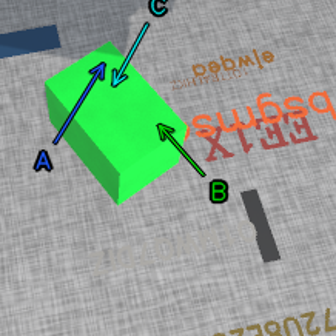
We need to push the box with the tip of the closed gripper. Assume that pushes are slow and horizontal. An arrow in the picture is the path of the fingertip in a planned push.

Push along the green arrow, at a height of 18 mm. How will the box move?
It slides, and turns counterclockwise by about 25° (seen from above).
